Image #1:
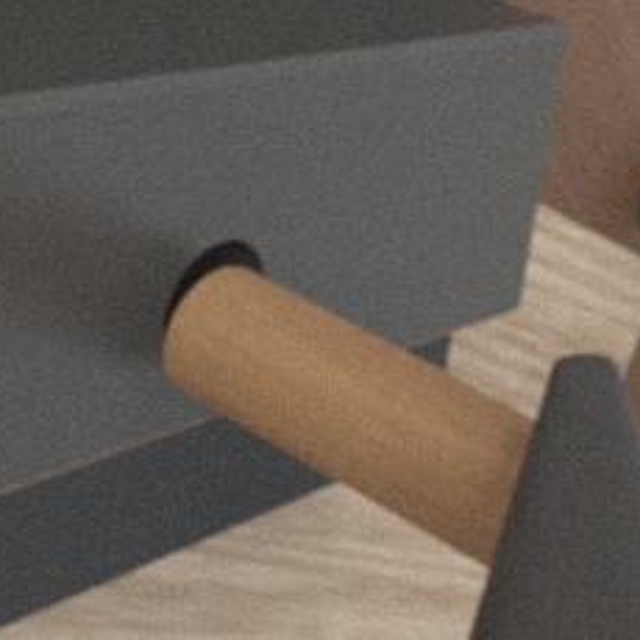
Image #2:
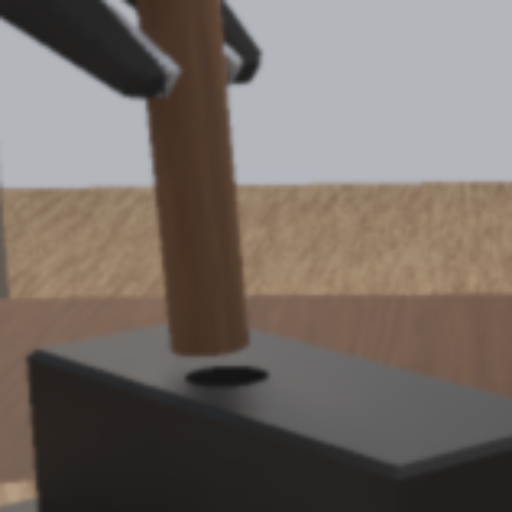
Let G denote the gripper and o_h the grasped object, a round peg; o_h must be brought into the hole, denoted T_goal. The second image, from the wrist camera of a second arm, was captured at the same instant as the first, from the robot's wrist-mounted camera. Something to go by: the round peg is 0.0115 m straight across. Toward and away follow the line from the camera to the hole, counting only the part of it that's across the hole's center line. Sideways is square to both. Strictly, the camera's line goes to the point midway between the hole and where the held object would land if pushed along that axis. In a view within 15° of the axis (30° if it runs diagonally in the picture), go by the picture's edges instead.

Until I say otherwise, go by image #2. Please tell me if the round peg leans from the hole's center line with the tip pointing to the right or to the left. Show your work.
Tip at (210, 346)
30 mm back along its center line: (190, 137)
If it were straight, that would be at (201, 136)
The difference has a component of 10.9 px to the left
At about 7.19 px/mm, that's 10.9 / 7.19 = 1.5 mm
Its tail end leans asin(1.5 / 30) = 3° that way, so its tip points to the right
Final answer: right
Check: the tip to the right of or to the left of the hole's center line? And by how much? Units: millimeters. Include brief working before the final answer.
Tip at (210, 346), hole at (226, 376)
Gap along the axis ≈ 3.7 mm
Pushed straight in, it lands at (211, 371)
Its miss has a component of 15.1 px to the left
Scale that way ≈ 6.93 px/mm
Offset = 15.1 / 6.93 = 2.2 mm
Final answer: left, 2.2 mm
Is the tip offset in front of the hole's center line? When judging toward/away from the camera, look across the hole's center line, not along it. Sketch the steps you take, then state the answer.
Image #2: tip at (210, 346), hole at (226, 376)
Image #1: tip at (215, 329), hole at (215, 305)
Let g be the gap along the axis, d the offset away from image #2's camera, and s the offset to the right in image #2
s ≈ -2.2 mm
In image #2 it looks 4.3 mm out along the axis: 0.97 g + 0.25 d = 4.3
In image #1 it looks 0.8 mm out along the axis: 0.78 g - 0.62 d + 0.08 s = 0.8
Solving: g = 3.7 mm, d = 3.0 mm
Final answer: no
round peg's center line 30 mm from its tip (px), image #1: (481, 476)
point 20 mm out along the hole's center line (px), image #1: (386, 384)
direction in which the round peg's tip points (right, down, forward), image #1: [-0.80, -0.28, 0.53]
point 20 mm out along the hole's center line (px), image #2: (221, 237)
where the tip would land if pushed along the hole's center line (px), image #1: (185, 314)
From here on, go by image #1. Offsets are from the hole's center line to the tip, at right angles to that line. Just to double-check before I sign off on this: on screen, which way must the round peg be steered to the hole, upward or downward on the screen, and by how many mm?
Upward, 1.8 mm
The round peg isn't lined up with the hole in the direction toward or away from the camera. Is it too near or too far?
Too near
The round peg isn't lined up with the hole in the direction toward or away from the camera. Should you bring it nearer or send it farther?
Farther
